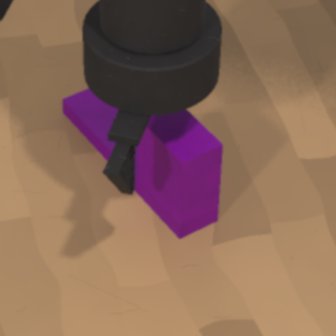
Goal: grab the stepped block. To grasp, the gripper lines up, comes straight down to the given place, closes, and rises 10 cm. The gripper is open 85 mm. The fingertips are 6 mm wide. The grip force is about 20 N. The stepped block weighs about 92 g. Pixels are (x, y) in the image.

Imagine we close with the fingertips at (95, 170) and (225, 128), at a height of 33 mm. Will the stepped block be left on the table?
No
